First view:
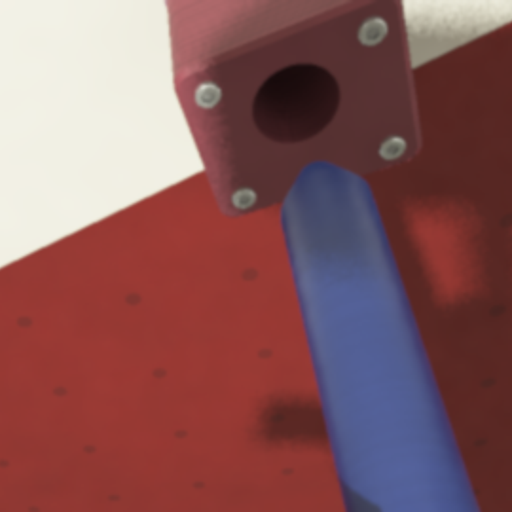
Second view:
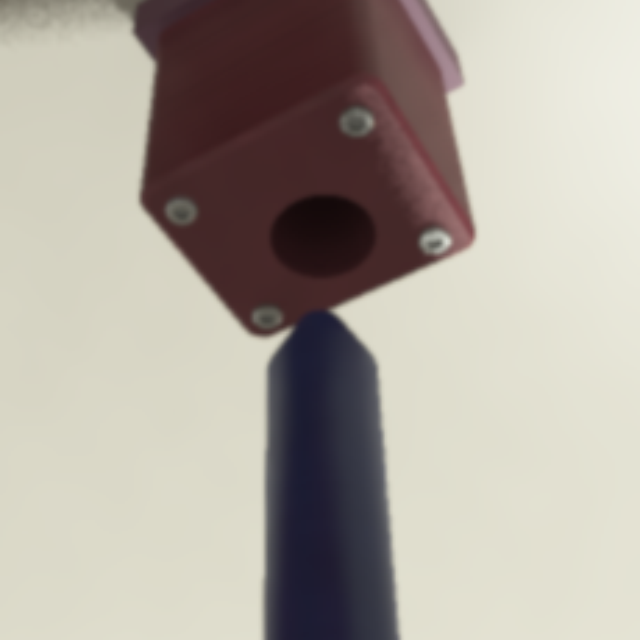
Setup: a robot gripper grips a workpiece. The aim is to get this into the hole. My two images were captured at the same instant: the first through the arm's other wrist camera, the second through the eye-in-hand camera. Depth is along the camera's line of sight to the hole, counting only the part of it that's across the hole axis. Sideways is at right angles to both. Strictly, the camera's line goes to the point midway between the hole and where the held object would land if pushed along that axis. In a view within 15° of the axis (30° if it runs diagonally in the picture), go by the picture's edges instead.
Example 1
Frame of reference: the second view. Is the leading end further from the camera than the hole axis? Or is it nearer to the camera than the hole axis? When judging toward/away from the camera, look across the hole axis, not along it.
nearer
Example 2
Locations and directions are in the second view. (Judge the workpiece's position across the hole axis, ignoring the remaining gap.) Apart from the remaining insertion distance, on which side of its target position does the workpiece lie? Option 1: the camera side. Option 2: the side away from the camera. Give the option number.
1
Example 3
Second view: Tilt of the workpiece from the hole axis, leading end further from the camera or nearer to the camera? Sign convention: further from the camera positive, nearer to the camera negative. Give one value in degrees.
-1.4
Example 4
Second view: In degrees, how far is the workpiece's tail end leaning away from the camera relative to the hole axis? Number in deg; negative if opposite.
1.4
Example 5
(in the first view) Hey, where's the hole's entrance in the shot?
x=295, y=104
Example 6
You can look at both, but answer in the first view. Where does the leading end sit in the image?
x=316, y=177
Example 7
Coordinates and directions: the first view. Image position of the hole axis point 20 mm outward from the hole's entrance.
x=311, y=172
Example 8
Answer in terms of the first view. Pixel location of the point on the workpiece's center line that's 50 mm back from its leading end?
x=380, y=404
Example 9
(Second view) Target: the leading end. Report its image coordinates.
x=320, y=326
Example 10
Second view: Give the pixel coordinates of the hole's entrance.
x=322, y=237
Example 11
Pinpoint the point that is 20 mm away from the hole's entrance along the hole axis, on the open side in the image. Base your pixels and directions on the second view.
x=328, y=329
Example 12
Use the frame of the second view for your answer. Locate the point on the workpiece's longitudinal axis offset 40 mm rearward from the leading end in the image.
x=329, y=575
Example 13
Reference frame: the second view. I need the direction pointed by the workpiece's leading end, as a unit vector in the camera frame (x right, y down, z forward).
[0.04, -0.69, 0.72]
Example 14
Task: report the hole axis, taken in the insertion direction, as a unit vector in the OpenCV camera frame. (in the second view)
[0.03, -0.68, 0.74]
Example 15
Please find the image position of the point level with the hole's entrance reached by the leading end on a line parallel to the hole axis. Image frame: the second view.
x=315, y=234
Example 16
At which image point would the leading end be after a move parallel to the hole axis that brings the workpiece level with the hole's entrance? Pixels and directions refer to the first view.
x=300, y=108
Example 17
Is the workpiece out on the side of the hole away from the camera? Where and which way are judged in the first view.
Yes
